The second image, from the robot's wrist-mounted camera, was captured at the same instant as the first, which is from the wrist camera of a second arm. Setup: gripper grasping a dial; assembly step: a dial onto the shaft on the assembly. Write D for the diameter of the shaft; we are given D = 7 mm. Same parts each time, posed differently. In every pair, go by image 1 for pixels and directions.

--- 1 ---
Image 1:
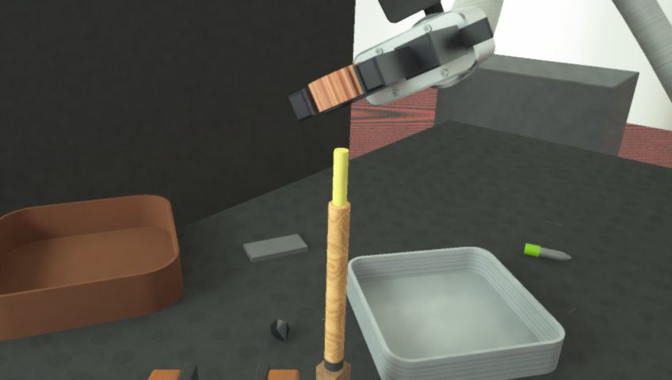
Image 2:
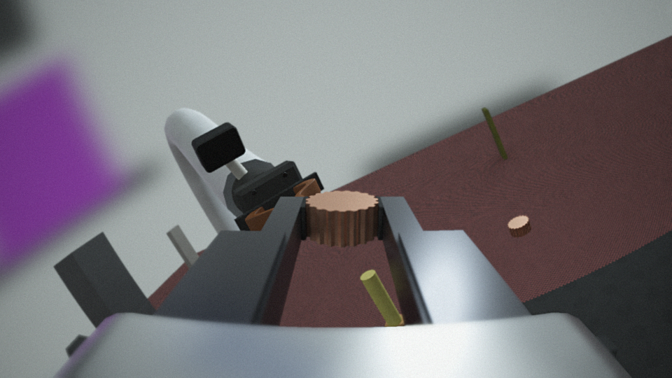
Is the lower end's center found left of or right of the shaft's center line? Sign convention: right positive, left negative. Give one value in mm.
1.6
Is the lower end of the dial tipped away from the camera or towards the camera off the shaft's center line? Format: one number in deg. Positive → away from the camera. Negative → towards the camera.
-13
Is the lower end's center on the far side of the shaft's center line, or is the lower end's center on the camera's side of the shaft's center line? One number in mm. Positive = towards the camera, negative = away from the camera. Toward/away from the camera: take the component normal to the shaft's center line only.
-3.7
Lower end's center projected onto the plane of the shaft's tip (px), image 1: [344, 147]
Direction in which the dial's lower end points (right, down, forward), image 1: [0.39, 0.91, 0.15]
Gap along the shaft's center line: 23.4 mm

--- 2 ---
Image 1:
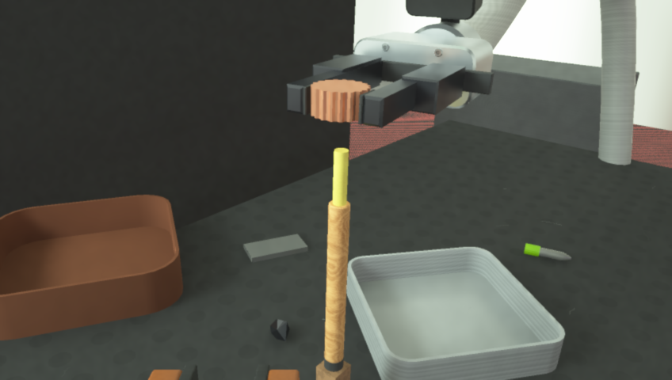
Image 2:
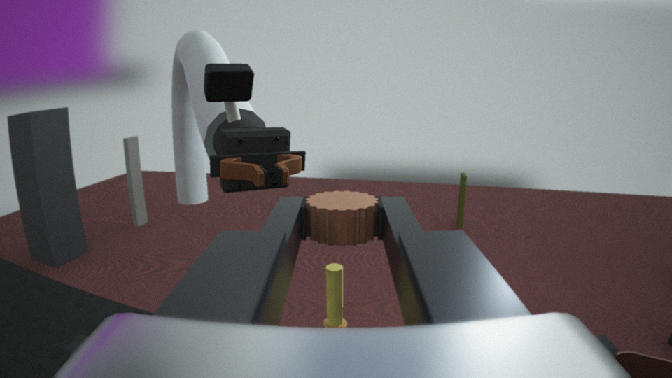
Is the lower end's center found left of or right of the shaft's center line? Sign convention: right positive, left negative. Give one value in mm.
-1.4
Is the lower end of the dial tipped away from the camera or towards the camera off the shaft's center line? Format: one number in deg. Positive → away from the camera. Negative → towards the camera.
0
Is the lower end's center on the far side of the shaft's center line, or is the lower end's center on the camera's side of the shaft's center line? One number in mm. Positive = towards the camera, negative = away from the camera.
-4.3
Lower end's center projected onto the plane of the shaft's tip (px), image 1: [338, 147]
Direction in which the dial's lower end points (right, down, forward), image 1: [-0.03, 0.91, 0.41]
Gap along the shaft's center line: 16.6 mm

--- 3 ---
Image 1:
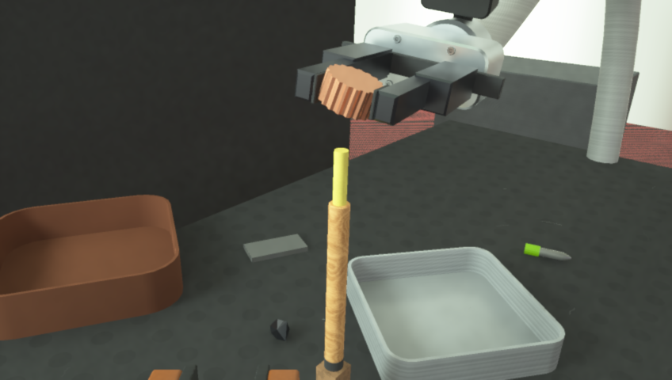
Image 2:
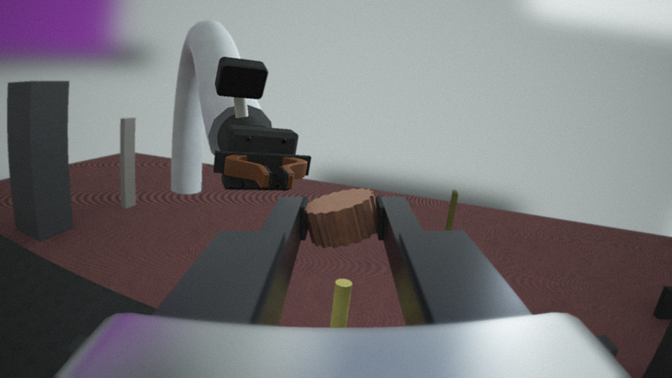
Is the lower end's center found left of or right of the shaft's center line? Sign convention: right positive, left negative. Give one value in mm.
1.6
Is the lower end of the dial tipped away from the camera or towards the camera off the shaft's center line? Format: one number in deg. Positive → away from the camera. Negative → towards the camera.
9
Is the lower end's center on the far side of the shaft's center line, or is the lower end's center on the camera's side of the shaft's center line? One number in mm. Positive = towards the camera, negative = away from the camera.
0.7
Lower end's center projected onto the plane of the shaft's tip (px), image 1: [344, 150]
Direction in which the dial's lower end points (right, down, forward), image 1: [-0.33, 0.79, 0.51]
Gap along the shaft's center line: 22.3 mm
